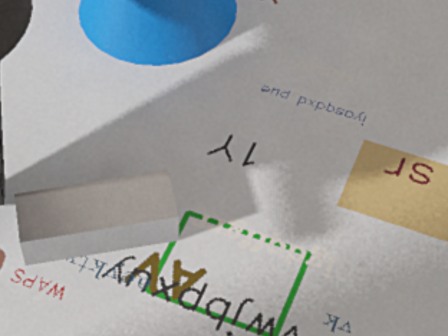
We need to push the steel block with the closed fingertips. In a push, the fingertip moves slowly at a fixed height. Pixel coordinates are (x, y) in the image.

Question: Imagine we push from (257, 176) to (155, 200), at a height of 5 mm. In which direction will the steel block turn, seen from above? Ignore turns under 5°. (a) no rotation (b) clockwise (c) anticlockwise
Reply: a
